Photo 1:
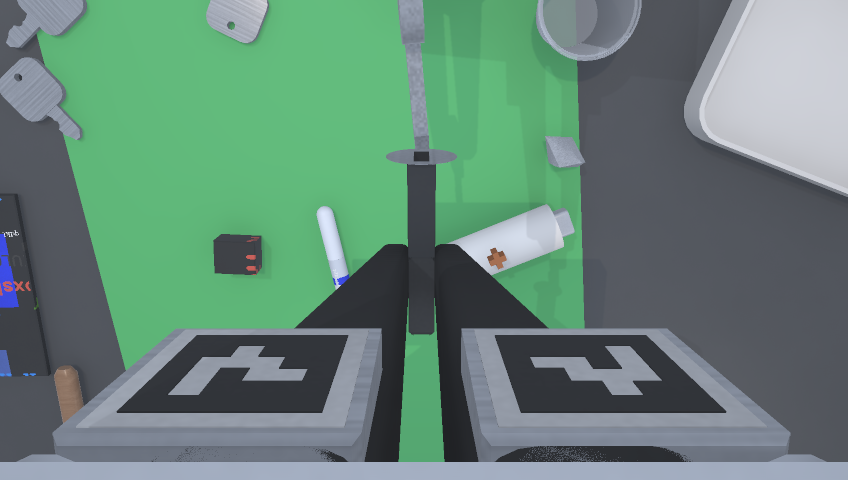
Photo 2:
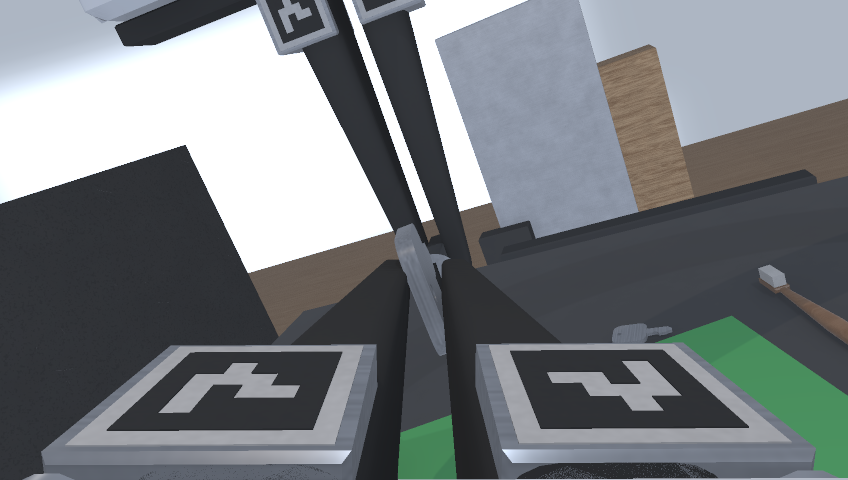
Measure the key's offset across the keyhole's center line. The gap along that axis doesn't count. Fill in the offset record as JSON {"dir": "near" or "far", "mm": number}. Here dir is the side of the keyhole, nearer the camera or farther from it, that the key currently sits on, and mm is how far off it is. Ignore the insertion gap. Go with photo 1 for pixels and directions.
{"dir": "near", "mm": 8}
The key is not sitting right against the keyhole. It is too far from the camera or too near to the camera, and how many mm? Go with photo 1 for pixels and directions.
Too near to the camera, by 8 mm.
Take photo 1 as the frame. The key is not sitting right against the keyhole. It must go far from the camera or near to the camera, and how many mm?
Far from the camera, by 8 mm.
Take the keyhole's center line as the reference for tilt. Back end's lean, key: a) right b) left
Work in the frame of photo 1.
b
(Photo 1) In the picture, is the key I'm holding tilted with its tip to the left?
No
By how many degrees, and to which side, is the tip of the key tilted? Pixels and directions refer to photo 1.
5° to the right
